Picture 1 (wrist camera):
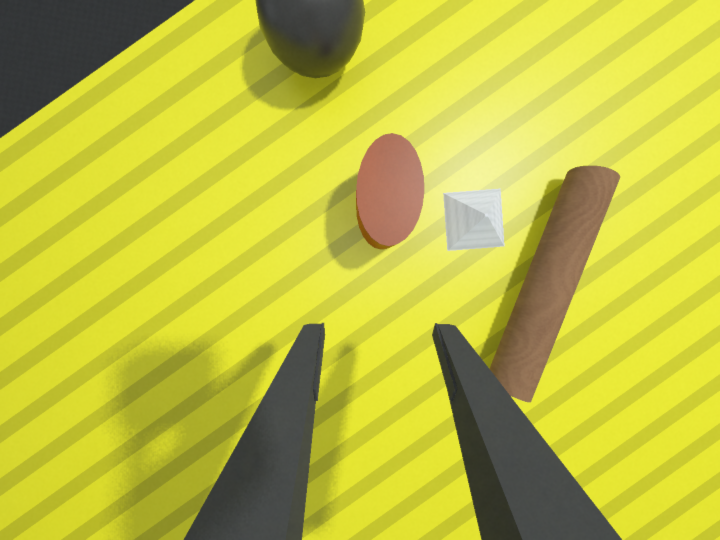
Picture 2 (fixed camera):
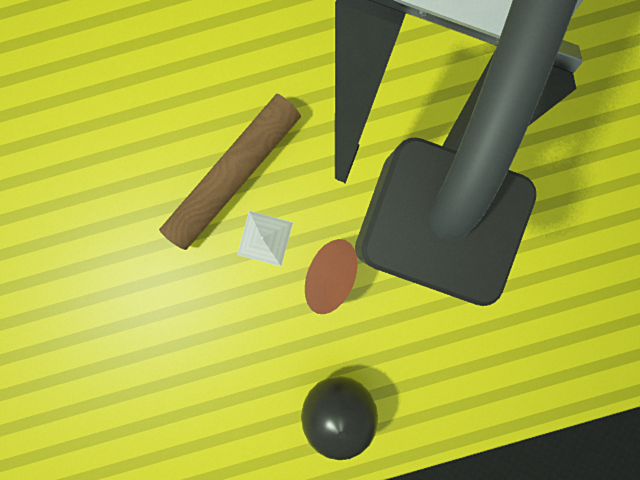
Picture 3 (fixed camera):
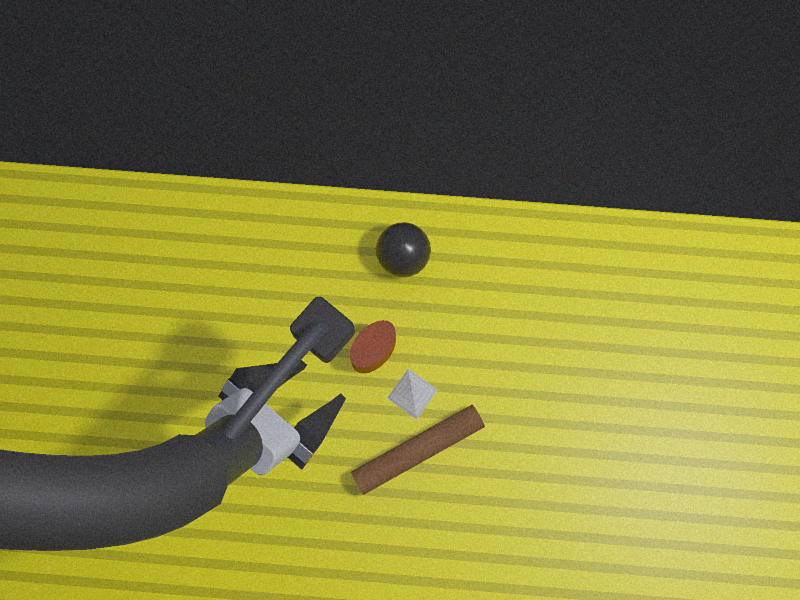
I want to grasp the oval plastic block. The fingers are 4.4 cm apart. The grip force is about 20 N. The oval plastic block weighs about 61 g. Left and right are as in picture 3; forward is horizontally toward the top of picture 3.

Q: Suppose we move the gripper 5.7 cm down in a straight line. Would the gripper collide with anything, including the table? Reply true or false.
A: false
